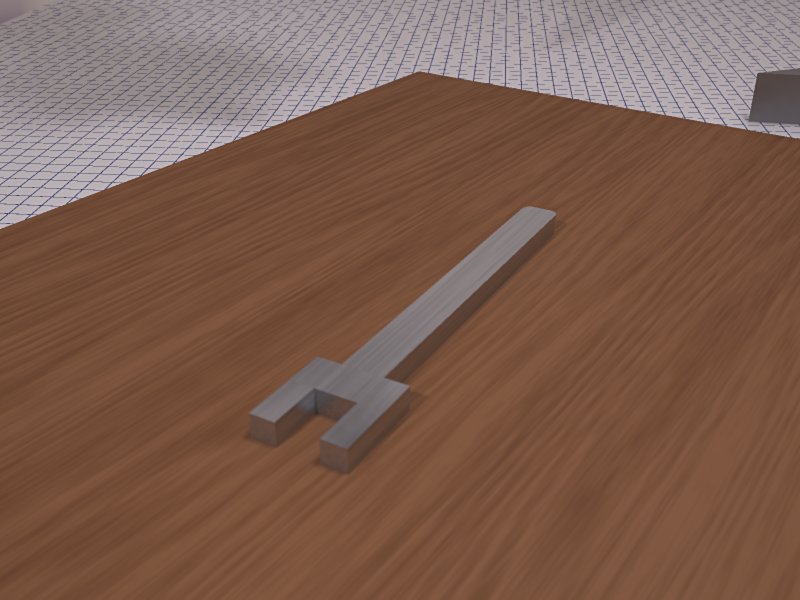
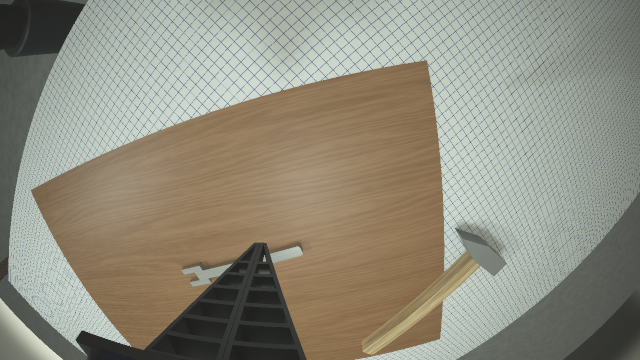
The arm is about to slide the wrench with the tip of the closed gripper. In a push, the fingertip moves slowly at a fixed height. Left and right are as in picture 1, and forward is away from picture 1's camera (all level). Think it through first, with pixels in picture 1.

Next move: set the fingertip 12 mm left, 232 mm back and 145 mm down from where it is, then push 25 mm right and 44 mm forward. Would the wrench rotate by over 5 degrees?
Center of mass: (434, 316)
Path: (251, 485) to (362, 383)
The line of the push goes through the center of mass.
That leaves almost no lever to turn it.
Answer: No.
